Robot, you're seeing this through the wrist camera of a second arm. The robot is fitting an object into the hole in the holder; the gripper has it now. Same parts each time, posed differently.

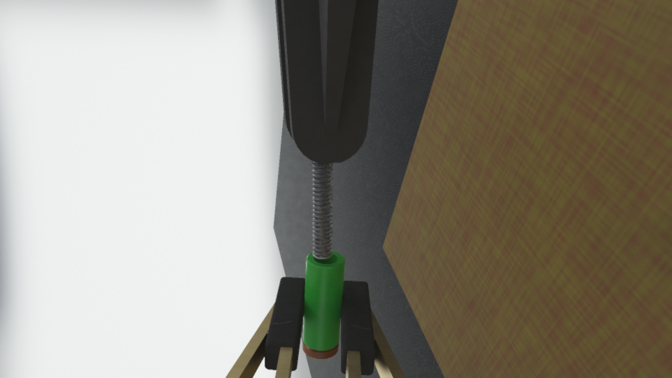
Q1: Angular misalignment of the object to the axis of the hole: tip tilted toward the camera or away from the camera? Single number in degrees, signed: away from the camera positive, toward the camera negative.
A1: 0
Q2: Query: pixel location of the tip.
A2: [322, 255]
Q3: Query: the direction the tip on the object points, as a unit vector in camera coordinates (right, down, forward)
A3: [-0.01, 0.94, 0.33]

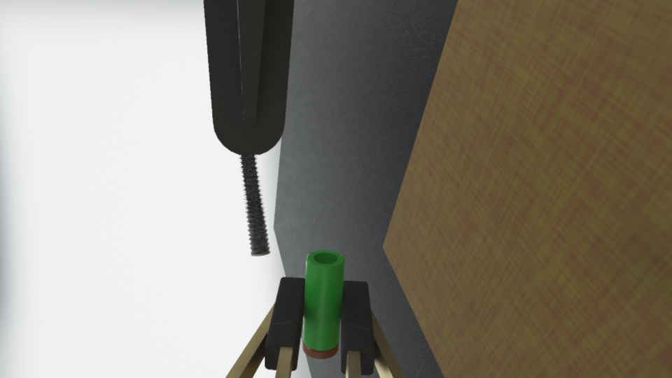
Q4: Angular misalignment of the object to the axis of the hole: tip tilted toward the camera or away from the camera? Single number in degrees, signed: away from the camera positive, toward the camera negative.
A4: -16
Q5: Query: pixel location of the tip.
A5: [260, 254]
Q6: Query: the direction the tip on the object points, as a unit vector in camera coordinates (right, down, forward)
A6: [0.12, 0.99, 0.06]

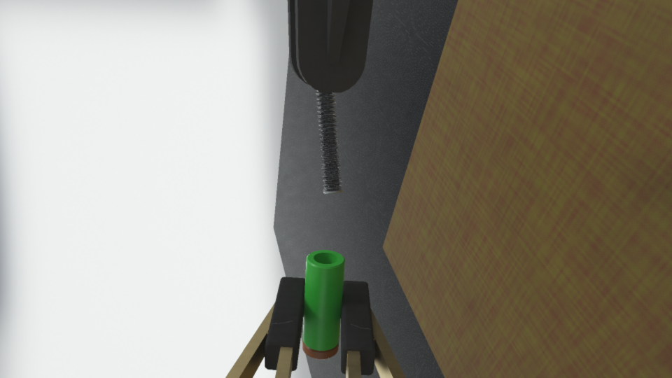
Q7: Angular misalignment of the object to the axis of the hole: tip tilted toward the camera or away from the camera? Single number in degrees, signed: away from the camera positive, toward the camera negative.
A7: -14
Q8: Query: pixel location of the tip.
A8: [333, 192]
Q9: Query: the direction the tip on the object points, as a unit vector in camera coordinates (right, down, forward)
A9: [0.08, 0.99, 0.08]

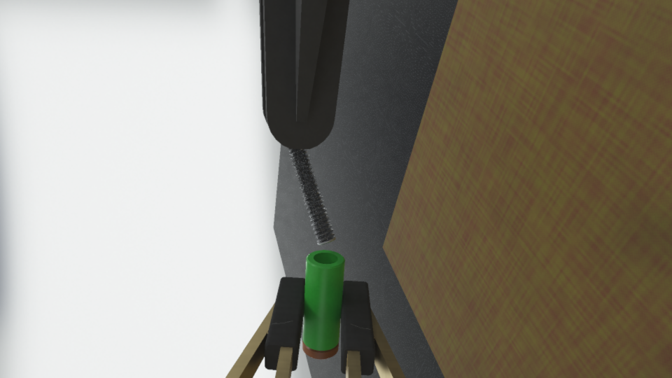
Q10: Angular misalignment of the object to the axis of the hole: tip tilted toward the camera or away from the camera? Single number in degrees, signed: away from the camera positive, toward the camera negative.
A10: -15
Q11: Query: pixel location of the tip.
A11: [327, 241]
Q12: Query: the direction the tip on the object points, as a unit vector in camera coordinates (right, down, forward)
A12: [0.30, 0.95, 0.06]

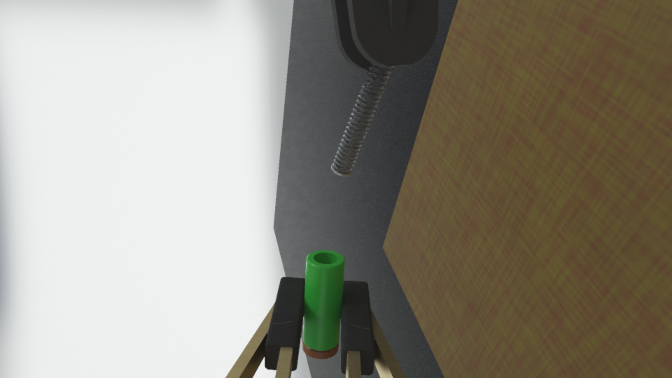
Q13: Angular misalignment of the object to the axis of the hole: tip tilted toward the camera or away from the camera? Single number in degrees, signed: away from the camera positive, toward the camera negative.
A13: 12
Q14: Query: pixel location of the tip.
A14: [340, 170]
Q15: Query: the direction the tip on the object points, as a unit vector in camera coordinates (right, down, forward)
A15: [-0.32, 0.81, 0.49]

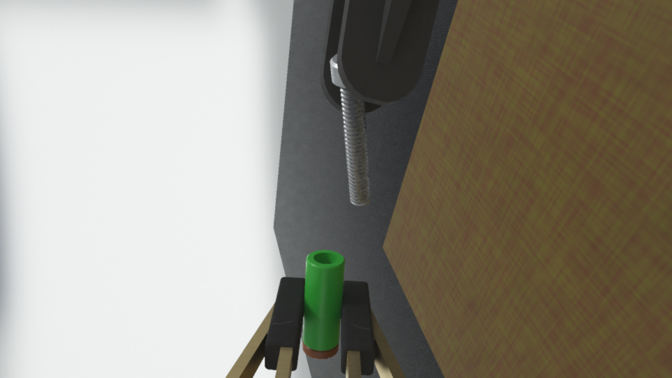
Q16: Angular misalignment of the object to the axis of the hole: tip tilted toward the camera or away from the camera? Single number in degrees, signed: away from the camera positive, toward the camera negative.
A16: 22
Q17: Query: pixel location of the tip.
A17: [360, 199]
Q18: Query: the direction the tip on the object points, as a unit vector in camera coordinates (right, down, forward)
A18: [0.09, 0.76, 0.65]

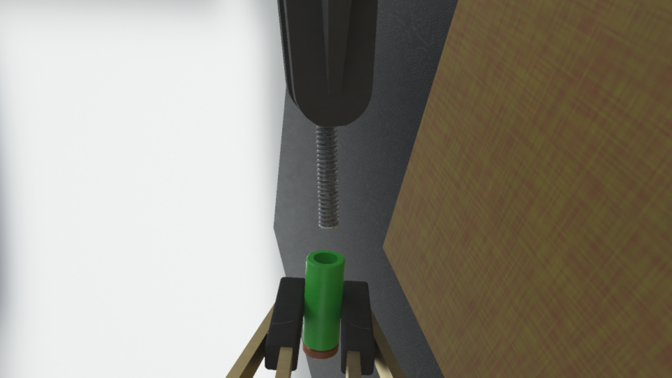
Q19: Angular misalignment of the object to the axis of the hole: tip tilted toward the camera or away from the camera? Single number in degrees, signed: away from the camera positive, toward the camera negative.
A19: 2
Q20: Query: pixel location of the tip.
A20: [328, 225]
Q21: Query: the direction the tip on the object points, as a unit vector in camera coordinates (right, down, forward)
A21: [0.02, 0.94, 0.35]

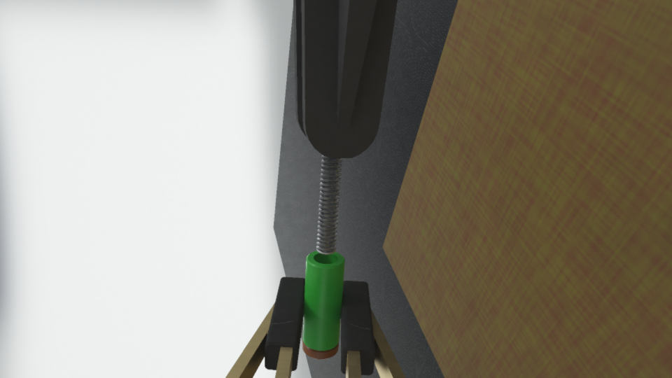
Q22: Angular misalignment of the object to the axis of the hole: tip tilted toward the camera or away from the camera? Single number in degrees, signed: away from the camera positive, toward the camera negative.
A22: 0
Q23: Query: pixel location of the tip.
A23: [326, 250]
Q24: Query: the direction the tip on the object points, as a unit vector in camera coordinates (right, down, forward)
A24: [-0.06, 0.95, 0.32]
